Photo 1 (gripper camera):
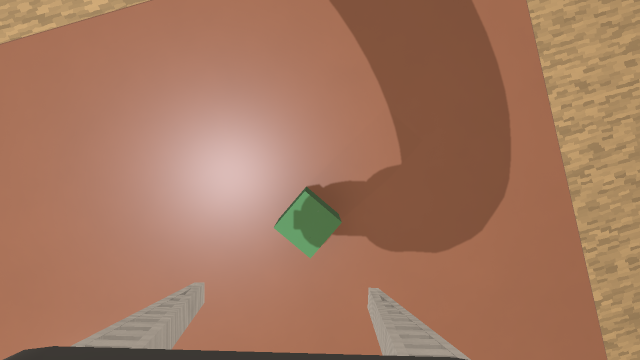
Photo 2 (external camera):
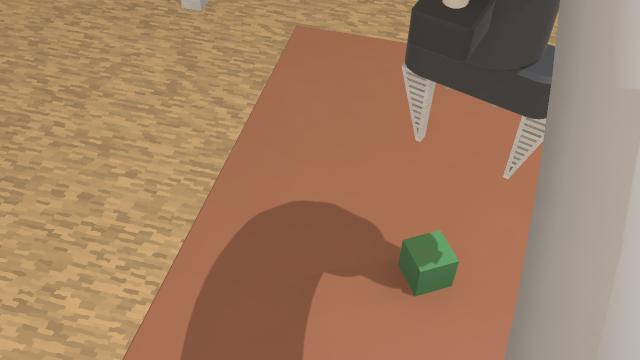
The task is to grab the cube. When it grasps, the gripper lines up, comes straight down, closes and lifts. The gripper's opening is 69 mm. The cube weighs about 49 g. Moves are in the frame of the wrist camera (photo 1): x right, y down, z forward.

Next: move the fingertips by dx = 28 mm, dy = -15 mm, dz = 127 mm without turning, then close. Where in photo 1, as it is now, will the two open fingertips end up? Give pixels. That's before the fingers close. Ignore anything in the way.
[295, 219] and [379, 222]

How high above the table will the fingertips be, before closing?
26 mm

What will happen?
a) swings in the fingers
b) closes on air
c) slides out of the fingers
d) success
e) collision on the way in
e

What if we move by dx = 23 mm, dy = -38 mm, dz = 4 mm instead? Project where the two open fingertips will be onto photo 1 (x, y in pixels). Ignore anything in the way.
[260, 201] and [419, 207]
